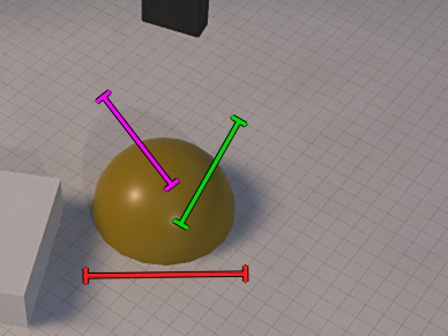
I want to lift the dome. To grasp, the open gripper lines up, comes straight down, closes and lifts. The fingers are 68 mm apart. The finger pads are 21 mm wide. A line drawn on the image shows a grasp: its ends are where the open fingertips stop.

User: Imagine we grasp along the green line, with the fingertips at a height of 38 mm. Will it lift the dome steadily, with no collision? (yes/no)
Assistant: no
